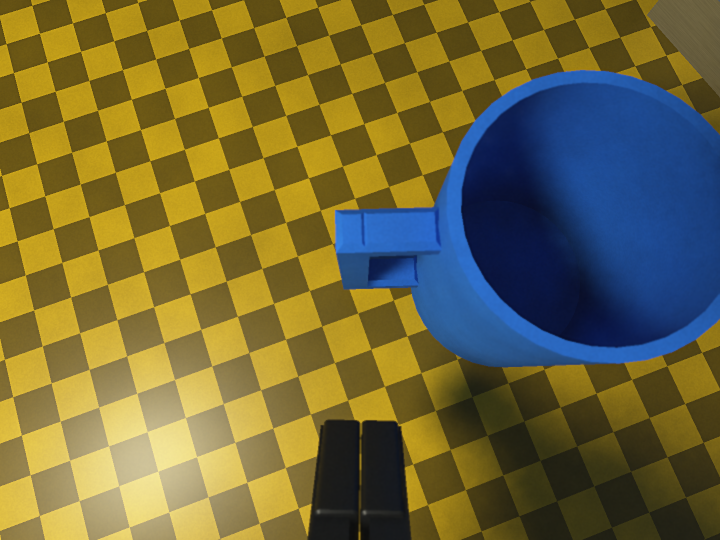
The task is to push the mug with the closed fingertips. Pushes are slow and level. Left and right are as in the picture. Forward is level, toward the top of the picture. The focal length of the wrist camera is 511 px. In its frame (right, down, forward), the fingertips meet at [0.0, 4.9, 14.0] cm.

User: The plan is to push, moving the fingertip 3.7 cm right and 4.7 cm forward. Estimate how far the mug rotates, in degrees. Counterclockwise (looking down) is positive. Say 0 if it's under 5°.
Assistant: 0
